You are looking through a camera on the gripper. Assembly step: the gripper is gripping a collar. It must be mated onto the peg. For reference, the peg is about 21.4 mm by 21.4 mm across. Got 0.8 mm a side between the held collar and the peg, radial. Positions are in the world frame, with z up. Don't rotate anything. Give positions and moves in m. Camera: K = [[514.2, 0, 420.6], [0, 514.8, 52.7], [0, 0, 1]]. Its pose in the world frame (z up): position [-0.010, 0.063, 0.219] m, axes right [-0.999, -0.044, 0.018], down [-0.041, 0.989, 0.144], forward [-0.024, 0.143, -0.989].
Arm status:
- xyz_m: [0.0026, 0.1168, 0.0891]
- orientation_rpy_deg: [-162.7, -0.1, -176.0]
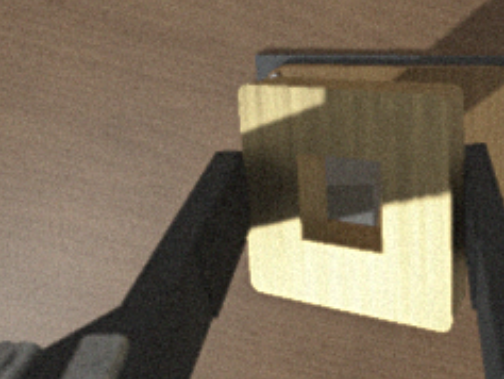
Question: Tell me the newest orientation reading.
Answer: [-162.7, -0.1, -176.0]
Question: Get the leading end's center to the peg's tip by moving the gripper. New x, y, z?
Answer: [0.0115, 0.1362, 0.0703]
